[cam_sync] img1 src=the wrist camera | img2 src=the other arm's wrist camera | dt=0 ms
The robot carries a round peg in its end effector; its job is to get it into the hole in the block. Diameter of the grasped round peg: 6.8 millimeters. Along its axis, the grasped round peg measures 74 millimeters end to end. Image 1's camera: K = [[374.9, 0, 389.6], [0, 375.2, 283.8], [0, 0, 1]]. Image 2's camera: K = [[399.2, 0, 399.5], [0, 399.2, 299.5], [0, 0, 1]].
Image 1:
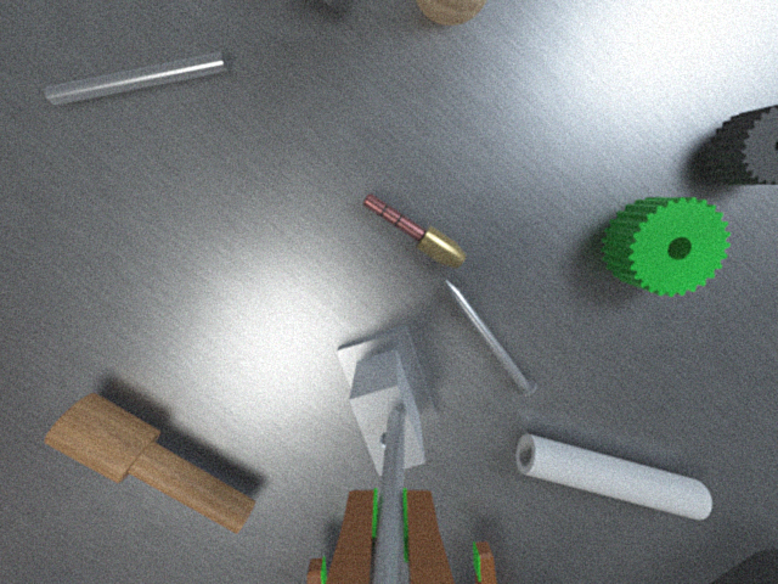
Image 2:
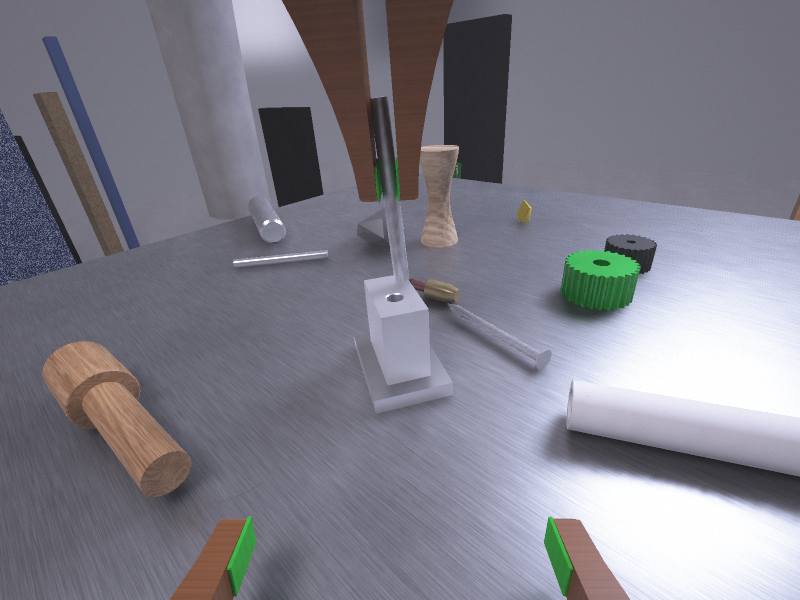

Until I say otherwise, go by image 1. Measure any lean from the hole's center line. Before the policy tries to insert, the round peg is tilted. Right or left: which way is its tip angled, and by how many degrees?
Right, 3 degrees

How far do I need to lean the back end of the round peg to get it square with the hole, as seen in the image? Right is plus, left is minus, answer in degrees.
3°

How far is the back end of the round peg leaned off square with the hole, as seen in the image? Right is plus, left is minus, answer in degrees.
-3°

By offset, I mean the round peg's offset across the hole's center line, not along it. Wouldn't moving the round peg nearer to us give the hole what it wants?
No

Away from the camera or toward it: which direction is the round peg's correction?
Away from the camera.

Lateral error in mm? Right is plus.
3 mm

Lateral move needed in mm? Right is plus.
-3 mm
